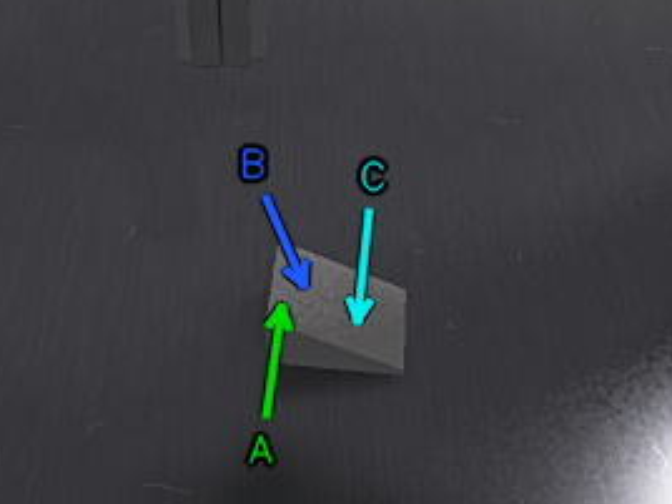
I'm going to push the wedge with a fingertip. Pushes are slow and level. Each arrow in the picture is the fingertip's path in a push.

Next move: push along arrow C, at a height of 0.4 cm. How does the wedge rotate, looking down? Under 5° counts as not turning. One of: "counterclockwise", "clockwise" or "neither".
clockwise
